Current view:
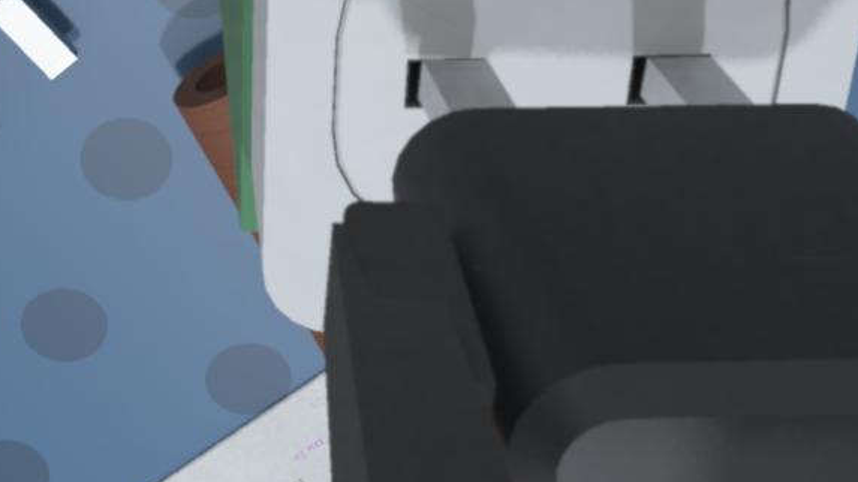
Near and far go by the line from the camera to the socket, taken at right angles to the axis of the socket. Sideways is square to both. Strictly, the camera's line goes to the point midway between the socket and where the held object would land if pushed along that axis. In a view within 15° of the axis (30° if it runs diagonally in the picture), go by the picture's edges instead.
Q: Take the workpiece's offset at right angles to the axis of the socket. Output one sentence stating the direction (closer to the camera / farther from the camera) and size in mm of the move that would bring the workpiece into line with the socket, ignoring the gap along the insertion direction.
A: Move it 1.5 mm farther from the camera.
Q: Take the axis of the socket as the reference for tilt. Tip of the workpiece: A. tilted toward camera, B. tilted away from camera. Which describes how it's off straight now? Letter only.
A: A
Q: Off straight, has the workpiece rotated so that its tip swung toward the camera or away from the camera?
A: Toward the camera
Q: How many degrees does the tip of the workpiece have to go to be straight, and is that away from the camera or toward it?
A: 2°, away from the camera
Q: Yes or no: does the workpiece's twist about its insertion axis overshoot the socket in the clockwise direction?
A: Yes
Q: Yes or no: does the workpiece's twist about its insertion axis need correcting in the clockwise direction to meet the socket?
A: No
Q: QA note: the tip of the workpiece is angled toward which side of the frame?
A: Left
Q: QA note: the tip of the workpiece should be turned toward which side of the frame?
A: Right
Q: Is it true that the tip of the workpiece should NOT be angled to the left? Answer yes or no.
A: yes
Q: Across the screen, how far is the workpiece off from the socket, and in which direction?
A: 0.9 mm to the right
